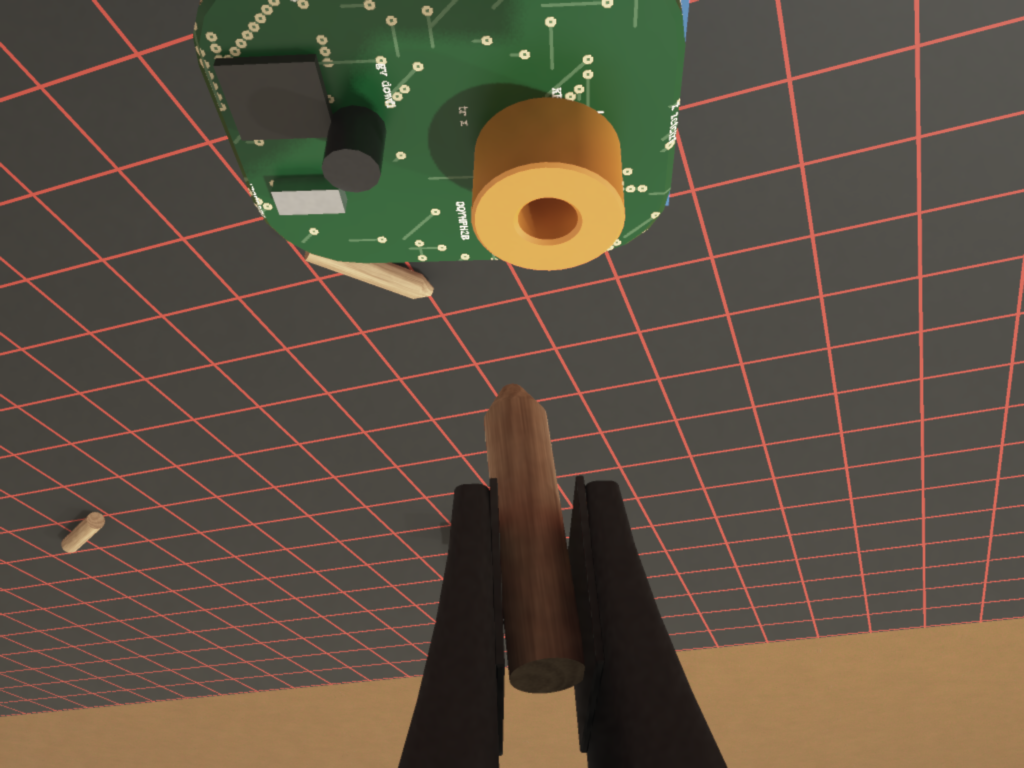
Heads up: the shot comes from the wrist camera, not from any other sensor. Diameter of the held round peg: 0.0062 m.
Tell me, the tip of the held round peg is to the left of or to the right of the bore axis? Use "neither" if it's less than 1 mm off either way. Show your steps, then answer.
Leading end at (511, 391), bore at (547, 222)
Gap along the axis ≈ 22.1 mm
Pushed straight in, it lands at (514, 227)
Its miss has a component of 32.9 px to the left
Scale that way ≈ 8.9 px/mm
Offset = 32.9 / 8.9 = 3.7 mm
Answer: Left

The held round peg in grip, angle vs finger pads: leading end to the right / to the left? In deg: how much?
Left, 3 degrees

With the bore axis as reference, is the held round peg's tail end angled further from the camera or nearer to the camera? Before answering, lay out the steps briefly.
If it were straight, the held round peg would be seen about 57° from end-on
It's seen about 48° from end-on
Its tail end leans 57 - 48 = 9° nearer to the camera, so its leading end points further from the camera
Answer: Nearer

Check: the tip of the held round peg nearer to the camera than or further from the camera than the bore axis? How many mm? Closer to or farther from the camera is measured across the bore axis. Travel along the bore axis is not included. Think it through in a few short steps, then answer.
Leading end at (511, 391), bore at (547, 222)
Gap along the axis ≈ 22.1 mm
Pushed straight in, it lands at (514, 227)
Its miss has a component of 5.4 px further from the camera
Scale that way ≈ 6.19 px/mm
Offset = 5.4 / 6.19 = 0.9 mm
Answer: Further, 0.9 mm

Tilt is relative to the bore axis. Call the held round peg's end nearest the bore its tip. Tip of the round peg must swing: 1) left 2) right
2

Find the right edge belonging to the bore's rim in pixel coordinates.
(578, 222)

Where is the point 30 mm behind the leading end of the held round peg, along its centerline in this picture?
(547, 672)

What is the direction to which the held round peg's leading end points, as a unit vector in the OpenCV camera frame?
[-0.09, -0.73, 0.67]

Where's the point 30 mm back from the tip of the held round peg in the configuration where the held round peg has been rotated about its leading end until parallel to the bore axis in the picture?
(505, 694)

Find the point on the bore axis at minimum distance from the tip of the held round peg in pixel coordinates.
(548, 386)

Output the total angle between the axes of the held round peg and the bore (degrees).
11 degrees
